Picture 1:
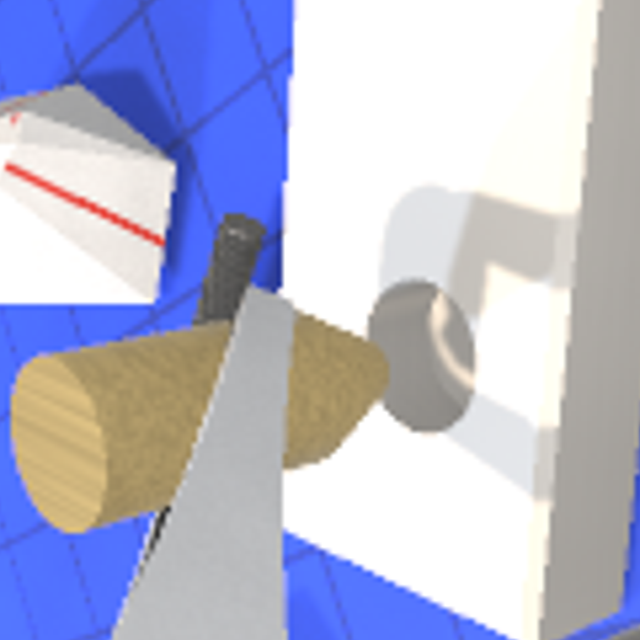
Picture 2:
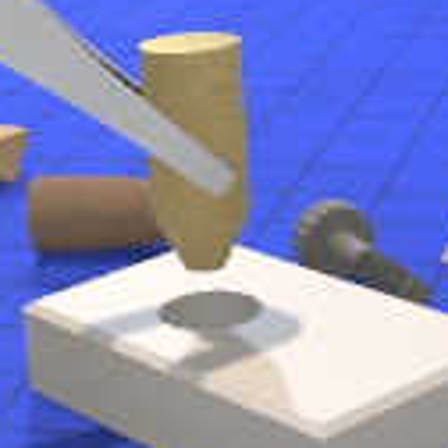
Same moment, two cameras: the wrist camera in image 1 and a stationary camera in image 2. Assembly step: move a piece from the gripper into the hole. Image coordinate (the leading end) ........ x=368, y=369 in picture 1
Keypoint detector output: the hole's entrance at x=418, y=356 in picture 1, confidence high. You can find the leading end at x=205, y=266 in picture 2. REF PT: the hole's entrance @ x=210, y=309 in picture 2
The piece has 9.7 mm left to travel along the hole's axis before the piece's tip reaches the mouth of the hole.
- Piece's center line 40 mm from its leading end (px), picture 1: x=105, y=433
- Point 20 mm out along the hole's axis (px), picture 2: x=203, y=218
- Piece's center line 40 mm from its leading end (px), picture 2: x=191, y=73
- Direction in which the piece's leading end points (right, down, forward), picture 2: [0.08, 0.94, 0.34]
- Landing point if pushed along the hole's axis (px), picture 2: x=209, y=309
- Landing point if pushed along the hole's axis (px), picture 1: x=419, y=359
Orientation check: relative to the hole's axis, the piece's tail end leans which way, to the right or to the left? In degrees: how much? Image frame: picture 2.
0°
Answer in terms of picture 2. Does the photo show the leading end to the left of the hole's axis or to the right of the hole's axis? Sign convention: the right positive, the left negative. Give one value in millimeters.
-0.3
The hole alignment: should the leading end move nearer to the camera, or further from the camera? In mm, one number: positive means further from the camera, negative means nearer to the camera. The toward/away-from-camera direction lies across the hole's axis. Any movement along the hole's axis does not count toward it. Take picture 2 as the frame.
-0.2
